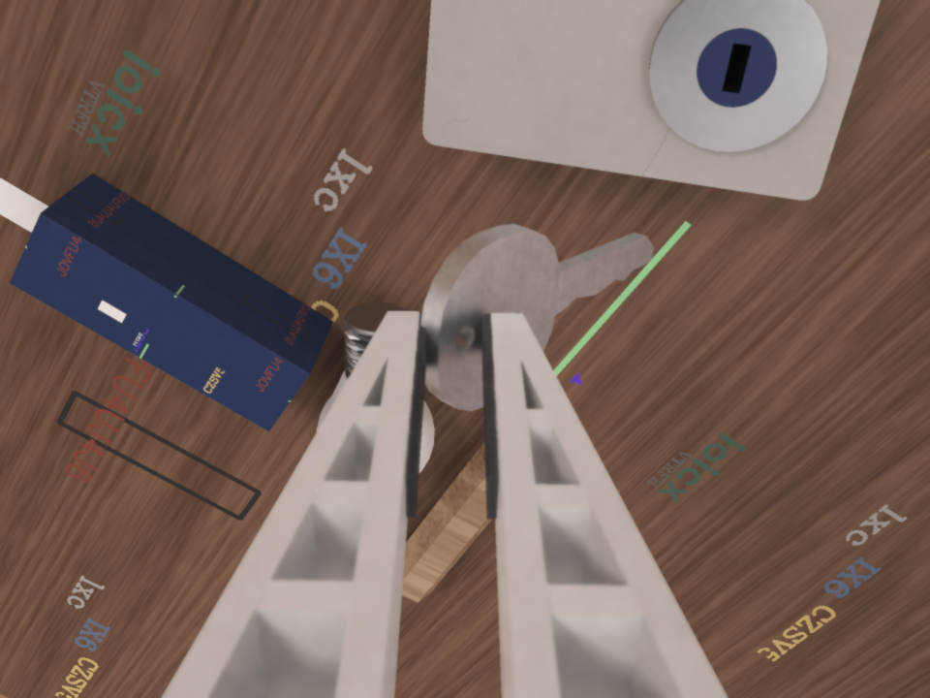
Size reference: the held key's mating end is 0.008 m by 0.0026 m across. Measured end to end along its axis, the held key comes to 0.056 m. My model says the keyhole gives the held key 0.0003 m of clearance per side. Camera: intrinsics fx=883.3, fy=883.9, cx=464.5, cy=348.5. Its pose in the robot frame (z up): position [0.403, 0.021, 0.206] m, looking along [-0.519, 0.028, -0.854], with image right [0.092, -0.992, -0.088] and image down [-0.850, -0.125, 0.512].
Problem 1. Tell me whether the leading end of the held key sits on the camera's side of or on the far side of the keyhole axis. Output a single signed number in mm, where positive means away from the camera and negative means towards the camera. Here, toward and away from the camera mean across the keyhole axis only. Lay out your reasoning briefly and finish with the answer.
Tip at (646, 251), keyhole at (736, 68)
Gap along the axis ≈ 18.9 mm
Pushed straight in, it lands at (647, 212)
Its miss has a component of 126.4 px away from the camera
Scale that way ≈ 5.13 px/mm
Offset = 126.4 / 5.13 = 24.6 mm
=> 24.6

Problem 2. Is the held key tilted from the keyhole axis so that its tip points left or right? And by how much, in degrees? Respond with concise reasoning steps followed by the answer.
Tip at (646, 251)
50 mm back along its center line: (458, 333)
If it were straight, that would be at (645, 404)
The difference has a component of 179.4 px left
At about 7.18 px/mm, that's 179.4 / 7.18 = 25.0 mm
Its back end leans asin(25.0 / 50) = 30° that way, so its tip points right
=> right, 30°

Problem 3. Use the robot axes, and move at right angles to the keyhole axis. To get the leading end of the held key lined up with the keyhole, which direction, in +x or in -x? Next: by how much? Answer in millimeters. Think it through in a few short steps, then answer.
Move right ≈ 19.3 mm, along [0.33, -0.94, 0.09]
Move away from the camera ≈ -24.6 mm, along [-0.94, -0.33, 0.03]
x: 19.3 × 0.33 + -24.6 × -0.94 = 29.5 mm
=> +x, 29.5 mm

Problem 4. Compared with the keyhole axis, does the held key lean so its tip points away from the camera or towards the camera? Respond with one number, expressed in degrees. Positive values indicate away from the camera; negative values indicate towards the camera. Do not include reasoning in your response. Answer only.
13

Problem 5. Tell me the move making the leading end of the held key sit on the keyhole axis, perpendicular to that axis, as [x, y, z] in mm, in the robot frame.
[29.6, -10.1, 0.9]

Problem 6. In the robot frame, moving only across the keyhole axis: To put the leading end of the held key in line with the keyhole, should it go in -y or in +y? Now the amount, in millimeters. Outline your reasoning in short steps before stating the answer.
Move right ≈ 19.3 mm, along [0.33, -0.94, 0.09]
Move away from the camera ≈ -24.6 mm, along [-0.94, -0.33, 0.03]
y: 19.3 × -0.94 + -24.6 × -0.33 = -10.0 mm
=> -y, 10.0 mm

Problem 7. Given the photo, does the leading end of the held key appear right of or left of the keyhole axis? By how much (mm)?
left, 19.3 mm

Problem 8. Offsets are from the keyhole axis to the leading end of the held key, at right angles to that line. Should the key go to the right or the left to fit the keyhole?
It should go to the right.

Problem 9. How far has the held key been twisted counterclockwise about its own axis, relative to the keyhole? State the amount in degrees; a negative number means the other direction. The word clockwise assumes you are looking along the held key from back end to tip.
4

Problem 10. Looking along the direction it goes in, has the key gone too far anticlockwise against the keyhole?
Yes

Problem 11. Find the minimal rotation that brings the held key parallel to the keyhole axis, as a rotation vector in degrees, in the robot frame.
[33, -2, 0]
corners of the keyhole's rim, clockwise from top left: (733, 42), (751, 45), (739, 93), (721, 91)
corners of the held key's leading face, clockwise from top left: (641, 243), (653, 247), (651, 259), (639, 255)
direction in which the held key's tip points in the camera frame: [0.67, -0.31, 0.67]
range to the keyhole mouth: 17.4 cm
